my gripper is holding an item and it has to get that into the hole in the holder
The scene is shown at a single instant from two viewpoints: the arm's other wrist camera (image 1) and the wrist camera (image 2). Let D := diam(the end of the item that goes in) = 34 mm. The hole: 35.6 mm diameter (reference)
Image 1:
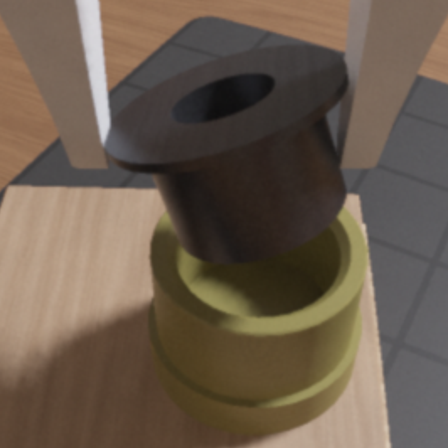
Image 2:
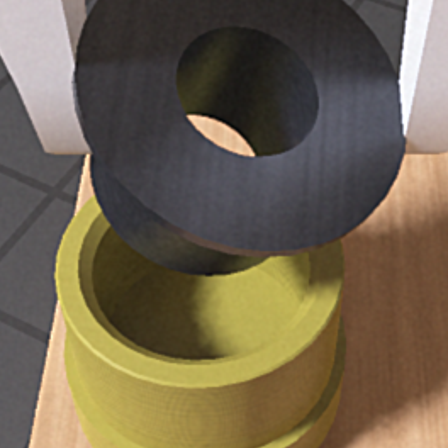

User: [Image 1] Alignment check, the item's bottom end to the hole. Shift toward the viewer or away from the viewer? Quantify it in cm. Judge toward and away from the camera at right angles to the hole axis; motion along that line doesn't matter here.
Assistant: Away, 0.50 cm

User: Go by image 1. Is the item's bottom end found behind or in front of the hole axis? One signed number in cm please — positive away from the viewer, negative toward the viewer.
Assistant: -0.50

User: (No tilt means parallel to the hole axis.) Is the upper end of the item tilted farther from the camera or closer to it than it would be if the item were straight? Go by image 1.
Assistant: farther

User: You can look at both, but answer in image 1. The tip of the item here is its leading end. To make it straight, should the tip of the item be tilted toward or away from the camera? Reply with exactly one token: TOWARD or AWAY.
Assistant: AWAY

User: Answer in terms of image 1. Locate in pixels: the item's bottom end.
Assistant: x=261, y=210

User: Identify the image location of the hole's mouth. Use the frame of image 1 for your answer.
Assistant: x=259, y=245

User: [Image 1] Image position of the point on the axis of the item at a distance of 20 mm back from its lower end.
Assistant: x=230, y=119

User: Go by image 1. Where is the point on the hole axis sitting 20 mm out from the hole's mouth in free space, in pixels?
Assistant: x=262, y=175

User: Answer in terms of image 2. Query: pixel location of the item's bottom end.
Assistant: x=199, y=172

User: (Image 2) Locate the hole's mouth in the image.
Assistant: x=200, y=258

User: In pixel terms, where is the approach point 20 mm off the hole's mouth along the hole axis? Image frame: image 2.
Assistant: x=195, y=176

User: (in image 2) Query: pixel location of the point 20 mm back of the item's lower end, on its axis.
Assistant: x=238, y=107

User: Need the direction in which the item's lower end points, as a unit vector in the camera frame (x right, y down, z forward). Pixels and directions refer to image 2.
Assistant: [-0.30, 0.41, 0.86]

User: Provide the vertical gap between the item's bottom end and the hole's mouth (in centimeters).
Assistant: 1.54 cm

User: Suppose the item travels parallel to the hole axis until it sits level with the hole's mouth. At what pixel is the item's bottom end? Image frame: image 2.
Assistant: x=203, y=234

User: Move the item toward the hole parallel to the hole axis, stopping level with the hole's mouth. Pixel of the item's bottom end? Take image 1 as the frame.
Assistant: x=258, y=263

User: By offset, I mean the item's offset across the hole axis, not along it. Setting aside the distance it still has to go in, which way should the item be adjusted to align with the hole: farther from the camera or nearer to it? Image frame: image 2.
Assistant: Nearer
